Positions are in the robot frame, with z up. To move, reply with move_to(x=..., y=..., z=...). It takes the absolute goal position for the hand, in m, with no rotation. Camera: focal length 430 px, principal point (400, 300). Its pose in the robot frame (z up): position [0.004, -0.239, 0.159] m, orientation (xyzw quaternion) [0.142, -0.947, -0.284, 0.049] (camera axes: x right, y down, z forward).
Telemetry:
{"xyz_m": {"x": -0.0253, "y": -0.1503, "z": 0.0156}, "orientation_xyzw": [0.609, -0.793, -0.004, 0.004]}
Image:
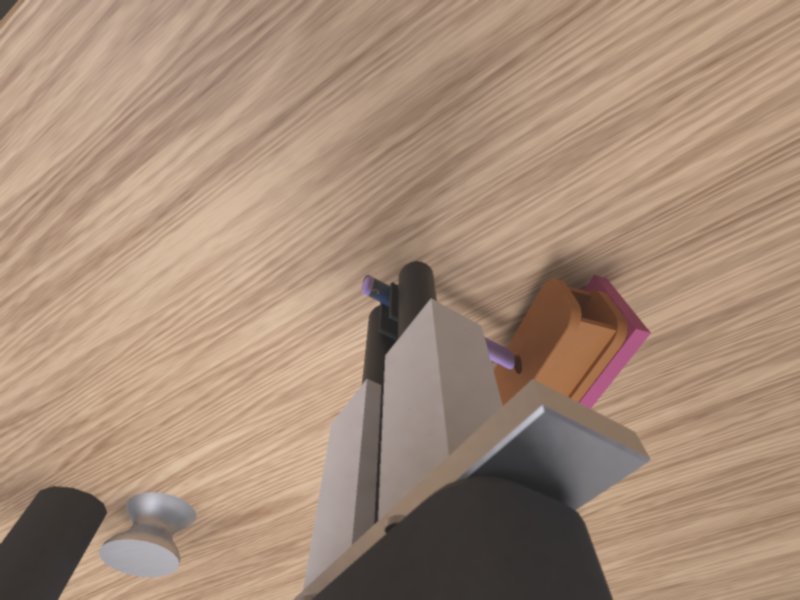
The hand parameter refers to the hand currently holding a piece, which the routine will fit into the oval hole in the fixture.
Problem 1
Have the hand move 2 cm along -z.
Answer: move_to(x=-0.0253, y=-0.1503, z=-0.0044)

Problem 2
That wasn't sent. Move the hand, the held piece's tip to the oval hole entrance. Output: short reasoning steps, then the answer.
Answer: Now at {"x": -0.0253, "y": -0.1503, "z": 0.0156}
Move by {"x": -0.0024, "y": -0.0007, "z": 0.0022}
x: -0.0253 - 0.0024 = -0.0277
y: -0.1503 - 0.0007 = -0.1510
z: 0.0156 + 0.0022 = 0.0178
Answer: move_to(x=-0.0277, y=-0.1510, z=0.0178)
